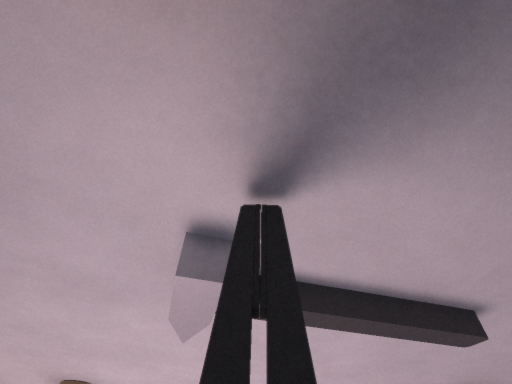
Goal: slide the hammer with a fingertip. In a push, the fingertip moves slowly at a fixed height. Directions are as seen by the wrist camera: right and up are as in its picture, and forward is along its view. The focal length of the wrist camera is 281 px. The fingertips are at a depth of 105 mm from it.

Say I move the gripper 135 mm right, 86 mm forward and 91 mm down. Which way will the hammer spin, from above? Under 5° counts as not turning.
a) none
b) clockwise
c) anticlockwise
b
